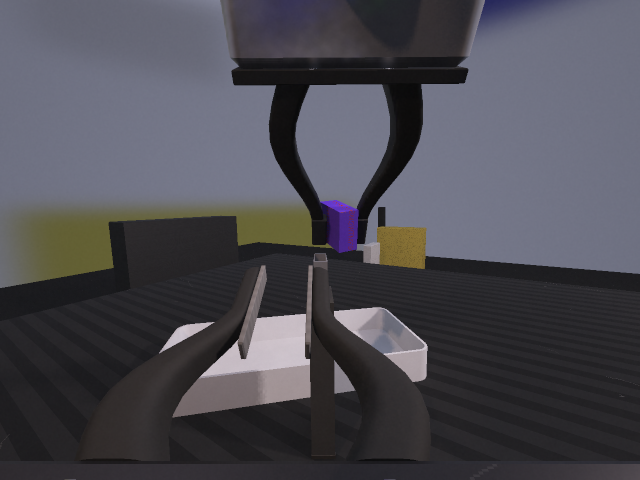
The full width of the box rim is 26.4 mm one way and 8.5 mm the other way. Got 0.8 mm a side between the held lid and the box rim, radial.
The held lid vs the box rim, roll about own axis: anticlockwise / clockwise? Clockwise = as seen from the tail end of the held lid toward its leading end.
anticlockwise
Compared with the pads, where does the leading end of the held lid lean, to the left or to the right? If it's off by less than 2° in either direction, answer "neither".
neither
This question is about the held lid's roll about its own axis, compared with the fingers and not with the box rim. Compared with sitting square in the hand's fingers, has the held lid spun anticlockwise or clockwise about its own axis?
anticlockwise
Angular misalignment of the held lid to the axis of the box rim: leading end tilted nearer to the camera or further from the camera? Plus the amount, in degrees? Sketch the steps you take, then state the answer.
If it were straight, the held lid would be seen about 82° from end-on
It's seen about 68° from end-on
Its tail end leans 82 - 68 = 14° nearer to the camera, so its leading end points further from the camera
So: further, 14°
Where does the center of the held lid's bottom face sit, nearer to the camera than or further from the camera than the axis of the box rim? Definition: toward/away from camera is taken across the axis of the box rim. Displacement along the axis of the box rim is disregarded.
further
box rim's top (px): (320, 257)
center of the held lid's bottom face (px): (337, 243)
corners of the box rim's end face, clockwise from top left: (314, 253), (325, 253), (327, 261), (313, 261)
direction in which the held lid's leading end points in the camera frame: [0.01, 0.93, 0.36]
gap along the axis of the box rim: 7.3 mm
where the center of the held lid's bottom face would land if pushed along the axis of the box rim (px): (337, 253)
